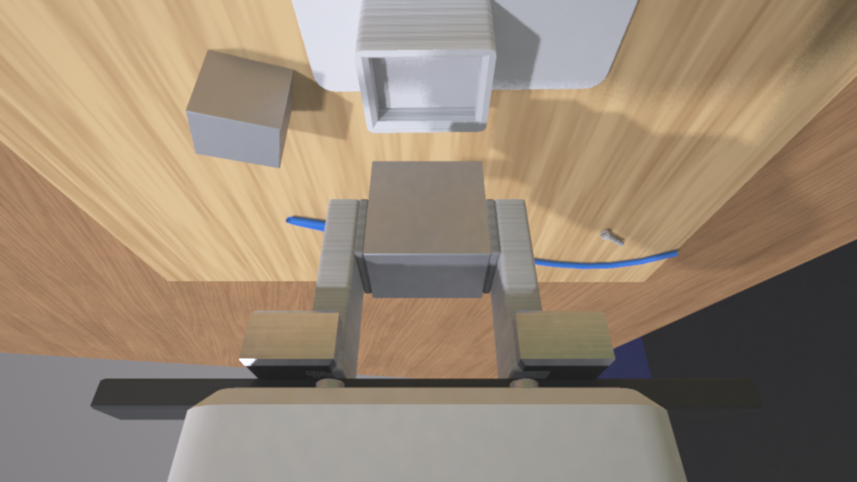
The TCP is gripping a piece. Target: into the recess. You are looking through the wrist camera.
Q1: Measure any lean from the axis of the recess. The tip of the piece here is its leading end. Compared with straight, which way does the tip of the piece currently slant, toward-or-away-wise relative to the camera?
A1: Away from the camera
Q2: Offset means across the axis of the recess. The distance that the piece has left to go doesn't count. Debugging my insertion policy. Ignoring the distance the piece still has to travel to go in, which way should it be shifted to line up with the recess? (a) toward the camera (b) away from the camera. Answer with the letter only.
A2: a
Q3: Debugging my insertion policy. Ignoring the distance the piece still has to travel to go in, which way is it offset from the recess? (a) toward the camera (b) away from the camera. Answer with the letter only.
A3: b
